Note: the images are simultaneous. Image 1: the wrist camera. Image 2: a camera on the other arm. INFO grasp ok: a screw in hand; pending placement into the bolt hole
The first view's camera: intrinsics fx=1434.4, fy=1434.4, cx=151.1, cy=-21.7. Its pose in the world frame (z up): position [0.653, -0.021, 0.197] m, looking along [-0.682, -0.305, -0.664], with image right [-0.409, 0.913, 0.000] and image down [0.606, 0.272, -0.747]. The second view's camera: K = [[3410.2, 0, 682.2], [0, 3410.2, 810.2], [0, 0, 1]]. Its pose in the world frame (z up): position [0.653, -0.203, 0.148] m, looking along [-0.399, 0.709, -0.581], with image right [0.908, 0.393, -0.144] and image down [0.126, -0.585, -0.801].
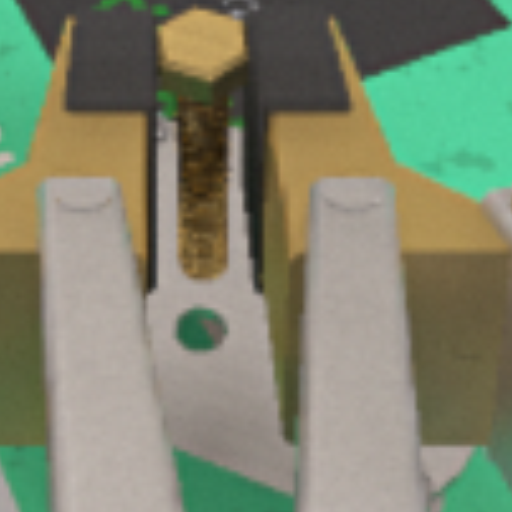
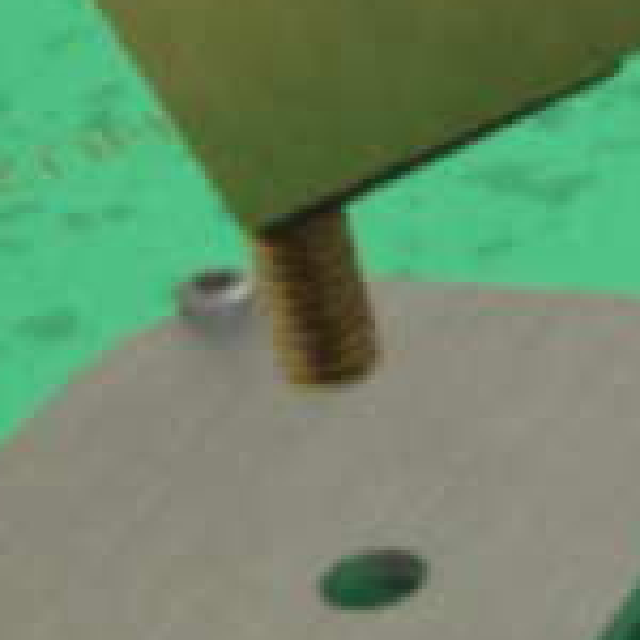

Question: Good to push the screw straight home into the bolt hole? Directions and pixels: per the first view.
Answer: No. Shift the screw 0.5 mm farther from the camera. Then guide it straight in.
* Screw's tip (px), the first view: (203, 263)
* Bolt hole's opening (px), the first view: (200, 329)
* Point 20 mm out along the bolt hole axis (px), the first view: (204, 228)
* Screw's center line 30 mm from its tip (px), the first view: (202, 82)
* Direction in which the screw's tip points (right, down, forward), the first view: [0.03, 0.76, 0.65]
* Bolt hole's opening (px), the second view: (373, 579)
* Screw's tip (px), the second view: (333, 367)
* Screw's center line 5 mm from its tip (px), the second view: (313, 290)
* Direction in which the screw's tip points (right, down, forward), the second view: [0.16, 0.78, 0.60]
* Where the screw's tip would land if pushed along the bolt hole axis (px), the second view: (382, 578)
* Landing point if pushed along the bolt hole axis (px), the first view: (200, 333)
